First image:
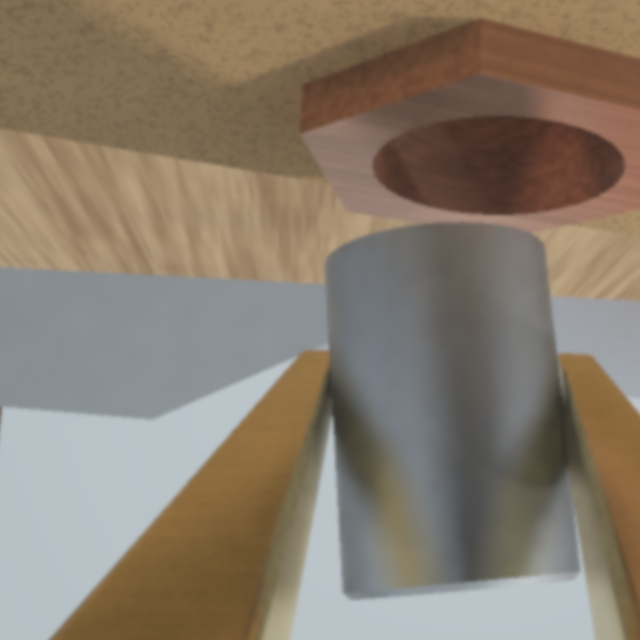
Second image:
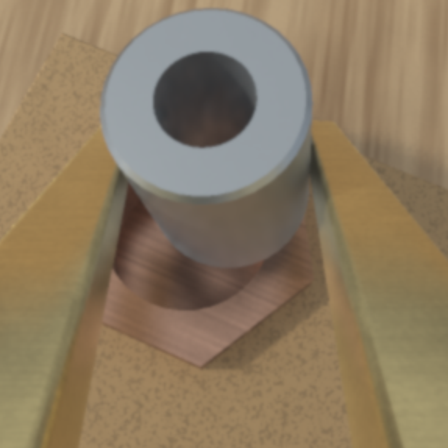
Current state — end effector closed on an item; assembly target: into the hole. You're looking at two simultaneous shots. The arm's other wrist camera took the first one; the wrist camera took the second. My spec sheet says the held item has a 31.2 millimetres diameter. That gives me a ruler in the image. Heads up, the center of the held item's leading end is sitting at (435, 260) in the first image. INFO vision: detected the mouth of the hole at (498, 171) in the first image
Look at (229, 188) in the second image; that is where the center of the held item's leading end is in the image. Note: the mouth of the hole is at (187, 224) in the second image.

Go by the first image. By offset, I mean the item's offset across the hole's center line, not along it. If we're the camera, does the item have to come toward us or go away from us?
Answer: toward us
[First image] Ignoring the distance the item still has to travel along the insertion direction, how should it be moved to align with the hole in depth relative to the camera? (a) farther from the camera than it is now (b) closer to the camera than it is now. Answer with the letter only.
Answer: b
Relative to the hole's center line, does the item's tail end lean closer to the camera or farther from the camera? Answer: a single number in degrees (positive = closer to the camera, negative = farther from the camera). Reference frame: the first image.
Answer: 0
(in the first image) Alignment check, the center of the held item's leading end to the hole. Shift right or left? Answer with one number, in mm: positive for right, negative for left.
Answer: 8.7
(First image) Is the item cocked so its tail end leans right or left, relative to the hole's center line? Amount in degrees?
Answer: Right, 6 degrees
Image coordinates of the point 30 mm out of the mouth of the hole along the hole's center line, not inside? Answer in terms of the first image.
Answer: (497, 382)
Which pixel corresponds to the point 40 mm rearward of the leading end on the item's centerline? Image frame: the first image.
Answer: (459, 549)
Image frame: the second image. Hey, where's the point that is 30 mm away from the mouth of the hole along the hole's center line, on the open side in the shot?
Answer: (181, 181)
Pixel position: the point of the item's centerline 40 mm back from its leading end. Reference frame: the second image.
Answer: (208, 112)
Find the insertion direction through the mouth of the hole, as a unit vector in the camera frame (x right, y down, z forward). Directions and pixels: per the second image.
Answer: [-0.03, 0.39, 0.92]
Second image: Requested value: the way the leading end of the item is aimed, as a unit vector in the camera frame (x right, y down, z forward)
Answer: [0.07, 0.39, 0.92]
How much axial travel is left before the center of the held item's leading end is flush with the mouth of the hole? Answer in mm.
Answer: 11.8 mm
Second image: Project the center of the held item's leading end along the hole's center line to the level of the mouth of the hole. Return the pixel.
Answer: (228, 205)
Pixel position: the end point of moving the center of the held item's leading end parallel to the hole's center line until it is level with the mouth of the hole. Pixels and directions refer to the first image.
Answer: (436, 181)
